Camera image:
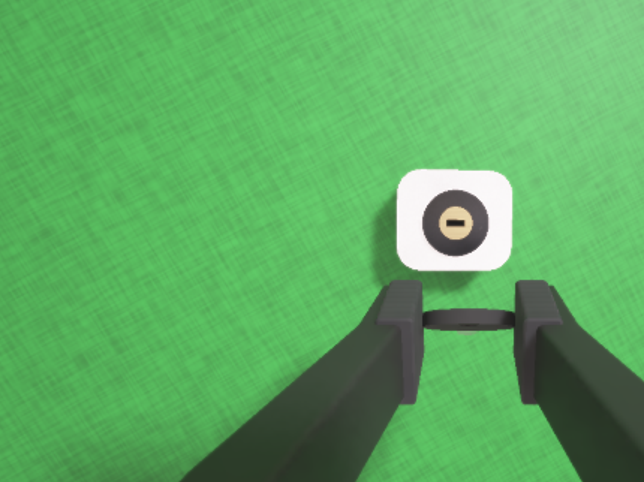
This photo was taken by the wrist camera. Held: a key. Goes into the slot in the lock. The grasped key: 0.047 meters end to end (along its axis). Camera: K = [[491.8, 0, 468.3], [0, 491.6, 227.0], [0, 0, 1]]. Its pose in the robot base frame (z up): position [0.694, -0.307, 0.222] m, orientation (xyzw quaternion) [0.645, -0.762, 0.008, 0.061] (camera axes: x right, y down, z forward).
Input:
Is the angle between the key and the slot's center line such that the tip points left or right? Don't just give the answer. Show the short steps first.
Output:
Tip at (468, 331)
30 mm back along its center line: (468, 322)
If it were straight, that would be at (480, 362)
The difference has a component of 10.8 px left
At about 3.71 px/mm, that's 10.8 / 3.71 = 2.9 mm
Its tail end leans asin(2.9 / 30) = 6° that way, so its tip points right
Final answer: Right
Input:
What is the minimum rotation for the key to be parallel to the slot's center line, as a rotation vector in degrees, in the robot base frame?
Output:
[2, -21, 0]
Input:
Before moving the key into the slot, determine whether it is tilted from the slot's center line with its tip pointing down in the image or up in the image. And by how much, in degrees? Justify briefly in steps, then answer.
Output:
Tip at (468, 331)
30 mm back along its center line: (468, 322)
If it were straight, that would be at (480, 362)
The difference has a component of 37.5 px up in the image
At about 3.67 px/mm, that's 37.5 / 3.67 = 10.2 mm
Its tail end leans asin(10.2 / 30) = 20° that way, so its tip points down in the image
Final answer: Down, 20°
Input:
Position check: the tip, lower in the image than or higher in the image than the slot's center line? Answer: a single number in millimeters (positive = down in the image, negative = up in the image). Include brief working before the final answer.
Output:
Tip at (468, 331), slot at (455, 223)
Gap along the axis ≈ 35.6 mm
Pushed straight in, it lands at (459, 306)
Its miss has a component of 83.2 px down in the image
Scale that way ≈ 2.5 px/mm
Offset = 83.2 / 2.5 = 33.3 mm
Final answer: 33.3
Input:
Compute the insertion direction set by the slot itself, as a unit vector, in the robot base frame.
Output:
[0.00, 0.00, -1.00]
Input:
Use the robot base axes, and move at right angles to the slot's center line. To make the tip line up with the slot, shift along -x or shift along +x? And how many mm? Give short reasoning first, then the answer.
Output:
Move right ≈ -1.4 mm, along [-0.16, -0.99, 0.00]
Move down in the image ≈ -33.3 mm, along [-0.99, 0.16, 0.00]
x: -1.4 × -0.16 + -33.3 × -0.99 = 33.2 mm
Final answer: +x, 33.2 mm
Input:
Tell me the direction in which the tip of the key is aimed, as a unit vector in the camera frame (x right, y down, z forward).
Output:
[0.00, 0.28, 0.96]
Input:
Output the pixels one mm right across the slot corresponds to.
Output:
2.5
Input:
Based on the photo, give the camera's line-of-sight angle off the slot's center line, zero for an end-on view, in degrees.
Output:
6°
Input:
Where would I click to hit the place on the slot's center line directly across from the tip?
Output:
(464, 229)
